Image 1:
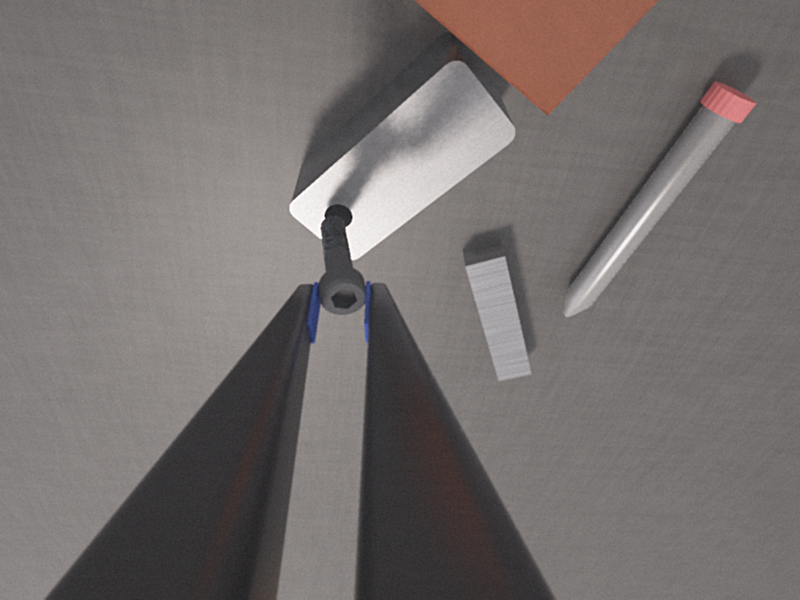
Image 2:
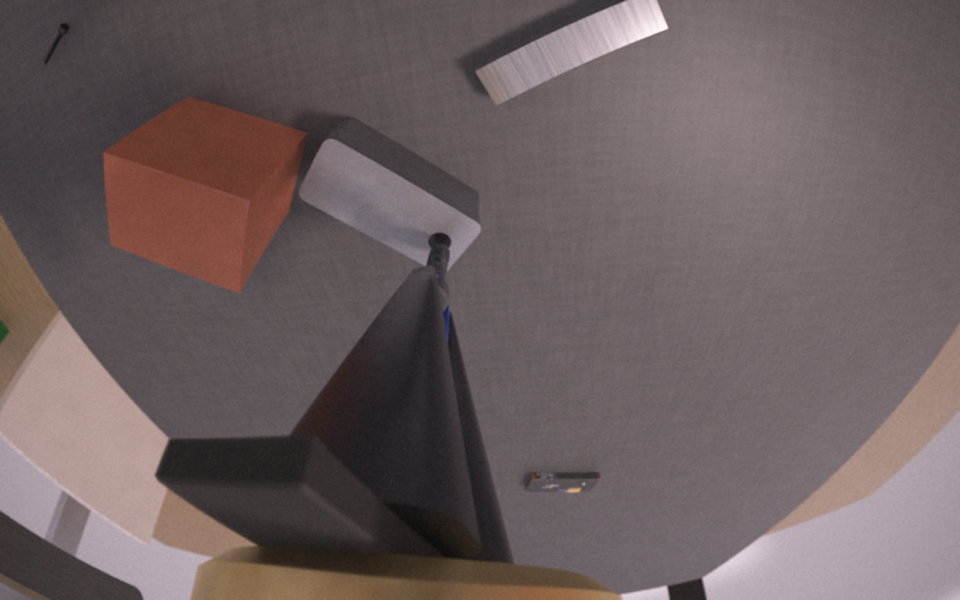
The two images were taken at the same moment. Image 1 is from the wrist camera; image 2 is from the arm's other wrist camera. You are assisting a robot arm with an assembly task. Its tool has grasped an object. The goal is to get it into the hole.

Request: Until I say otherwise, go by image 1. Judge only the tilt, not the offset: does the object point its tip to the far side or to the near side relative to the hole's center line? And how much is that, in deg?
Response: 2° to the far side
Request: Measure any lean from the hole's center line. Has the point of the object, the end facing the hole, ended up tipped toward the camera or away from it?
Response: Away from it
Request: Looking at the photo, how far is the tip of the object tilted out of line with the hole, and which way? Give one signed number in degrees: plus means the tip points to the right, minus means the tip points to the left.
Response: -9°
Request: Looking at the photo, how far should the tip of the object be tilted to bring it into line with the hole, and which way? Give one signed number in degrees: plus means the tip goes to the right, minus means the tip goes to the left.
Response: 9°
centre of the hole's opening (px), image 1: (338, 216)
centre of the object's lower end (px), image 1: (332, 226)
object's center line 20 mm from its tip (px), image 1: (338, 264)
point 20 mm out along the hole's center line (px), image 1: (333, 254)
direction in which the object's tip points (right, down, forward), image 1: [-0.18, -0.65, 0.74]
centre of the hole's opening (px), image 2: (439, 242)
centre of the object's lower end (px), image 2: (440, 252)
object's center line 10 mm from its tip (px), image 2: (437, 264)
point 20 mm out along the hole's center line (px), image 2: (436, 273)
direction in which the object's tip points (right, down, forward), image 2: [0.03, -0.53, 0.85]
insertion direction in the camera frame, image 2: [-0.01, -0.66, 0.75]
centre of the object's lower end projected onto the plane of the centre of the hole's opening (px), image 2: (440, 244)
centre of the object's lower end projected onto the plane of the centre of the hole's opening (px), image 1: (334, 217)
